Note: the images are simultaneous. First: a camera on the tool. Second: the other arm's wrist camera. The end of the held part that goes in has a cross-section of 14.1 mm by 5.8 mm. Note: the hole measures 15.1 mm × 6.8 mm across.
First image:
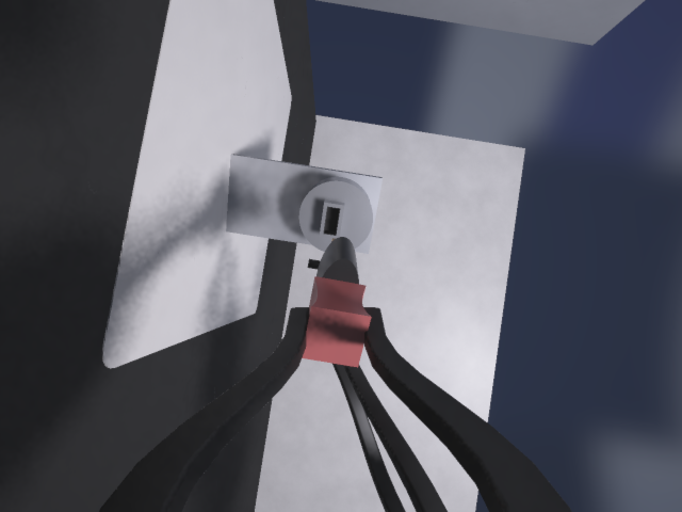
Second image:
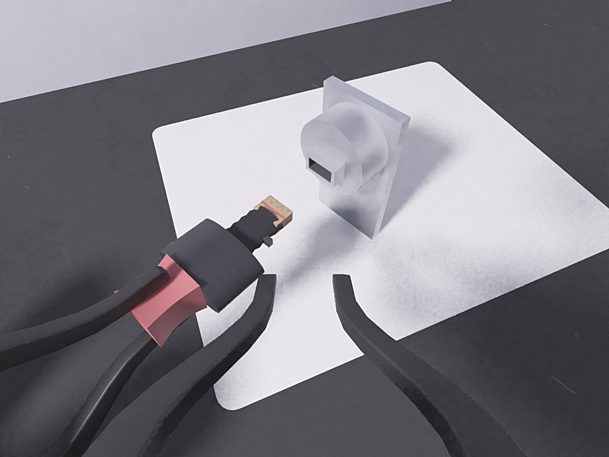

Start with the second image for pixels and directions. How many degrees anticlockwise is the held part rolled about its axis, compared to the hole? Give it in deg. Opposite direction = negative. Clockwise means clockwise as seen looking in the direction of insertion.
-3
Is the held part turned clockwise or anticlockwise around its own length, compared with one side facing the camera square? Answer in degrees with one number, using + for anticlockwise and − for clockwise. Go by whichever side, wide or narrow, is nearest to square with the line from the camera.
30
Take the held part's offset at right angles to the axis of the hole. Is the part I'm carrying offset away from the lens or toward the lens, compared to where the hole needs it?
It's offset toward the lens.
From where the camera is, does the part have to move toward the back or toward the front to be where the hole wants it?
back
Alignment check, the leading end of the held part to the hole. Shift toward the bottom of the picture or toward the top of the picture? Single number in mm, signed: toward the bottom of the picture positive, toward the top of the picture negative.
-3.5
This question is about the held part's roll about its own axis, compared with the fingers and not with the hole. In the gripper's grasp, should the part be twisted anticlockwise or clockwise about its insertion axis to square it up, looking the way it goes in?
Anticlockwise
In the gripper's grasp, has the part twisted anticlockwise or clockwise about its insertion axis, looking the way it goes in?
Clockwise
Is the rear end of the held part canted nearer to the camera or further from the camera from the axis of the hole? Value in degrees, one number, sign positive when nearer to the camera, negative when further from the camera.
4
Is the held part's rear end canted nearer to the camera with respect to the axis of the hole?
yes
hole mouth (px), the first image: (331, 221)
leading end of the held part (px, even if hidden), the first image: (335, 252)
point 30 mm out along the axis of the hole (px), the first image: (328, 235)
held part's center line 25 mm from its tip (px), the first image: (335, 273)
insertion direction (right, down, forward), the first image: [0.04, -0.32, 0.95]
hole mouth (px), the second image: (319, 170)
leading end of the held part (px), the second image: (281, 207)
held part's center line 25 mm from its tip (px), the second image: (239, 240)
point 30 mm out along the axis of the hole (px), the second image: (275, 202)
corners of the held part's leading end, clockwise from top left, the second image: (271, 195), (292, 211), (292, 219), (271, 203)
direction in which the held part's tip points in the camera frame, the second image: [0.66, -0.58, 0.48]
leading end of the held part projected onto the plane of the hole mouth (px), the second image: (330, 170)
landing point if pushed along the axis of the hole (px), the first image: (337, 234)
